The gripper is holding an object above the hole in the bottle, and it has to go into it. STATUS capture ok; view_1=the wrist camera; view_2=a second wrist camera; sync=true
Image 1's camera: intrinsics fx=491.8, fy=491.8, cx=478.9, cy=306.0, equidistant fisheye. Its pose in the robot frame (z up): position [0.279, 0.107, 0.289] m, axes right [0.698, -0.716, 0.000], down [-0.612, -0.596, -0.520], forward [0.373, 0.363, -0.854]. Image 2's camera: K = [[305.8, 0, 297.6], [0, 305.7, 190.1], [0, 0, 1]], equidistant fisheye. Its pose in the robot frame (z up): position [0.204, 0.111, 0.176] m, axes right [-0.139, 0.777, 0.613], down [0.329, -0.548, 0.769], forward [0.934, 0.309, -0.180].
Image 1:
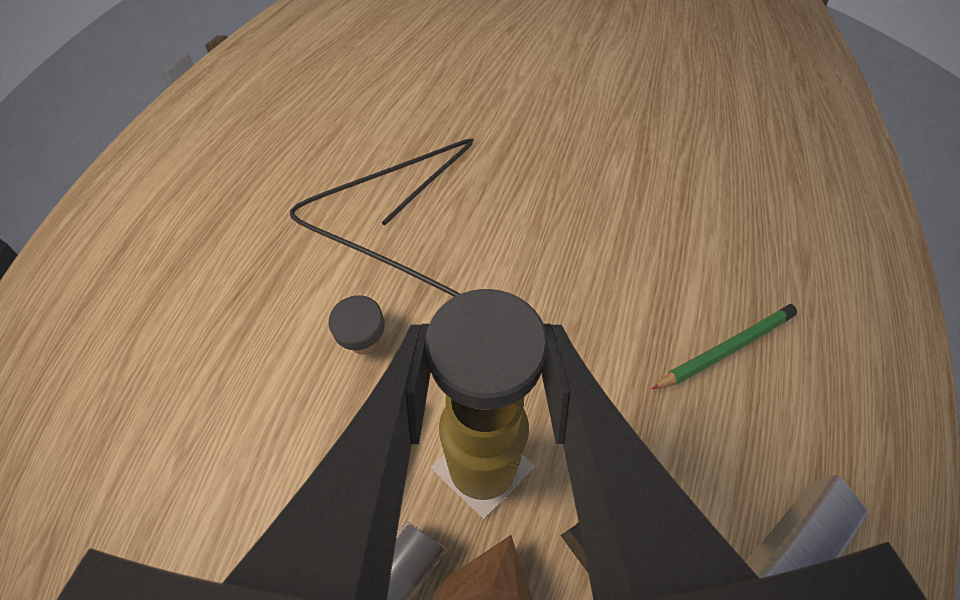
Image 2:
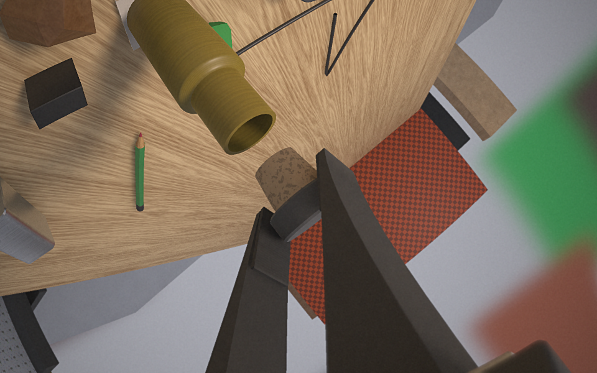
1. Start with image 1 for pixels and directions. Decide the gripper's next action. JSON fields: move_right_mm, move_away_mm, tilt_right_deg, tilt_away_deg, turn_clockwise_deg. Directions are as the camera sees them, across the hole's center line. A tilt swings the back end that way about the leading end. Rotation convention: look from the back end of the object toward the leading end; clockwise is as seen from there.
{"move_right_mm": -0.1, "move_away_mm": 0.0, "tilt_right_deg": 0, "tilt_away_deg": 0, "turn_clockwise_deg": 0}
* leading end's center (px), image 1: (485, 380)
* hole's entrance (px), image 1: (484, 399)
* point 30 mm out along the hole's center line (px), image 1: (485, 366)
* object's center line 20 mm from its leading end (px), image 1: (486, 355)
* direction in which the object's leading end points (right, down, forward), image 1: [0.00, 0.52, 0.86]
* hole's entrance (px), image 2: (250, 133)
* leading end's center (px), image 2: (274, 163)
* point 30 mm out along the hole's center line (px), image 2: (290, 183)
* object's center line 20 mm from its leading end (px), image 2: (302, 198)
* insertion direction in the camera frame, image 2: [-0.61, -0.77, 0.18]
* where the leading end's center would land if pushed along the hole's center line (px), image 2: (250, 133)
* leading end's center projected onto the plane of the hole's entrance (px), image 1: (485, 400)
